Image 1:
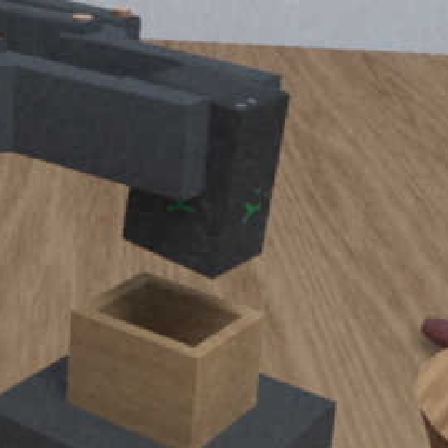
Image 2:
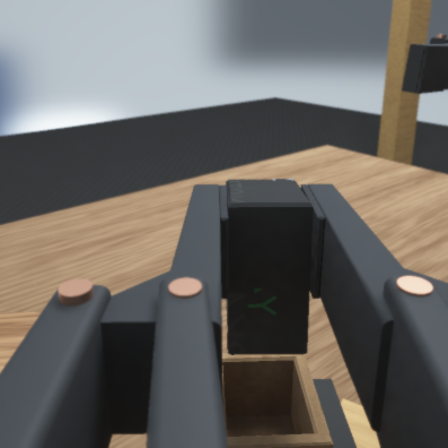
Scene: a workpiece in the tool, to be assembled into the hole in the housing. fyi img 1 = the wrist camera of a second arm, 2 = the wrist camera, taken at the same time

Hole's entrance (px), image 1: (168, 310)
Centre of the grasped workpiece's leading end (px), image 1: (191, 248)
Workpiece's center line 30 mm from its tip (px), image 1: (213, 112)
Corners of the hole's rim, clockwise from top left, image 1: (93, 308), (146, 279), (242, 312), (192, 345)
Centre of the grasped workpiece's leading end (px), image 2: (262, 329)
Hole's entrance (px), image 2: (264, 392)
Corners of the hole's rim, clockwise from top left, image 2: (222, 360), (293, 357), (314, 431), (227, 434)
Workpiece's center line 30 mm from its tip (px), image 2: (264, 215)
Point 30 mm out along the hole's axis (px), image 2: (267, 288)
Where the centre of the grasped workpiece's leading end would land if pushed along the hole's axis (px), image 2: (261, 379)
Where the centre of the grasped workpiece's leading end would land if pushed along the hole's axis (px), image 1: (186, 316)
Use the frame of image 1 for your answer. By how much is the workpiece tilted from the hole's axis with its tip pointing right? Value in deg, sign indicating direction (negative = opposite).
-4
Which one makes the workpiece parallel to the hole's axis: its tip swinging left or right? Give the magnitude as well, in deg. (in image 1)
Right, 4°
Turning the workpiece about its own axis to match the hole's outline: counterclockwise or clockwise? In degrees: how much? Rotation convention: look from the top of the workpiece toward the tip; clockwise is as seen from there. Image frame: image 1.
Counterclockwise, 2°
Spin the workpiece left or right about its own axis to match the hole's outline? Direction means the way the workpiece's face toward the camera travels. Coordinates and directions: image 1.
Right
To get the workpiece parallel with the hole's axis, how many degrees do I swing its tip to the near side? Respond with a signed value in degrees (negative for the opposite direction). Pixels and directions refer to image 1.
3
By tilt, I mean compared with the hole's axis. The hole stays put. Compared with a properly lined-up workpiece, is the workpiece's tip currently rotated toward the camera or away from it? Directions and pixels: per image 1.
The tip is rotated 3° away from the camera.
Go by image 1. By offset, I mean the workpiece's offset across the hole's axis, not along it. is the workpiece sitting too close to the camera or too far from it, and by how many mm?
too close to the camera, 2.2 mm
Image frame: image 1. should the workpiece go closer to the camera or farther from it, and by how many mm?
farther from the camera, 2.2 mm
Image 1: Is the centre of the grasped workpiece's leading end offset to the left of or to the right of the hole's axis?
Right
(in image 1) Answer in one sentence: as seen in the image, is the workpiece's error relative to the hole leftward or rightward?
Its error is rightward.
